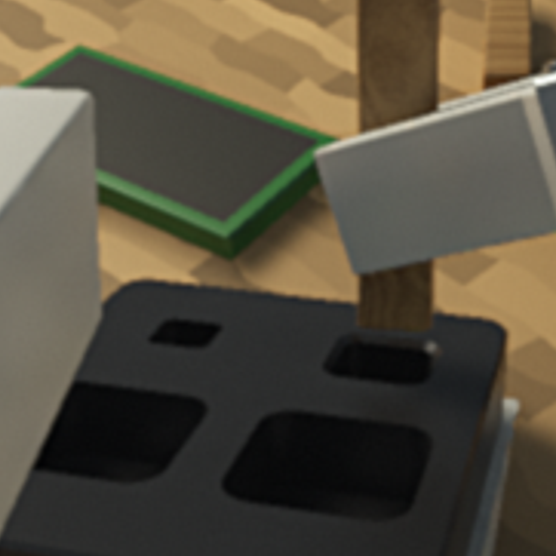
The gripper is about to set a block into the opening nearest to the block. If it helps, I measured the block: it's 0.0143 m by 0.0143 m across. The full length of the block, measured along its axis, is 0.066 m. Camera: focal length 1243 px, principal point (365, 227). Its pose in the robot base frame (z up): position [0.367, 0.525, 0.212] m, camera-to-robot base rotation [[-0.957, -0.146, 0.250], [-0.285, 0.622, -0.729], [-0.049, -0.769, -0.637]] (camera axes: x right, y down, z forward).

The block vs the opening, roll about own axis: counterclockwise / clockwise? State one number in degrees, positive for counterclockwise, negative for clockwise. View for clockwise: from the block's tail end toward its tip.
+6.7

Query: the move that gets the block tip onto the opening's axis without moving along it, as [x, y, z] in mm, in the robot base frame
[3.1, -1.9, -0.8]

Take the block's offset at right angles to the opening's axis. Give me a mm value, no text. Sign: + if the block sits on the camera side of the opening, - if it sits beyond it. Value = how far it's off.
2.8

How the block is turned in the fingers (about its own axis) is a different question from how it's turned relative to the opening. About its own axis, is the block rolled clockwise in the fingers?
no

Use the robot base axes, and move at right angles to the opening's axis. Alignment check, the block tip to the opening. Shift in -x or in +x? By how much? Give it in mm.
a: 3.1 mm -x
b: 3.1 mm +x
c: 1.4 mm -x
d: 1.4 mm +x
b

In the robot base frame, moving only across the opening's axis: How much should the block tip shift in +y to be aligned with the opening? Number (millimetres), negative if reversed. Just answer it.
-1.9

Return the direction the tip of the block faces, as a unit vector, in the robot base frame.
[-0.04, 0.32, -0.95]

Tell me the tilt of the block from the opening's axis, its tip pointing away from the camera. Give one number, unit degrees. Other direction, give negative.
+1.5

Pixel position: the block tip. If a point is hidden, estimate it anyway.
(396, 316)

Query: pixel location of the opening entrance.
(382, 358)

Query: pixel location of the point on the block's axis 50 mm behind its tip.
(399, 69)

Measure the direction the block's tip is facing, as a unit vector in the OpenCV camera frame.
[0.00, 0.93, 0.36]

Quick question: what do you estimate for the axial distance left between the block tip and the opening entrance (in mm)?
10.5 mm

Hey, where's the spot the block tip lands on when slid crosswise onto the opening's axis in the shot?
(384, 310)

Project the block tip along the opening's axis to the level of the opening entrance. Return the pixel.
(394, 364)

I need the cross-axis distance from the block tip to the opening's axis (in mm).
3.7 mm
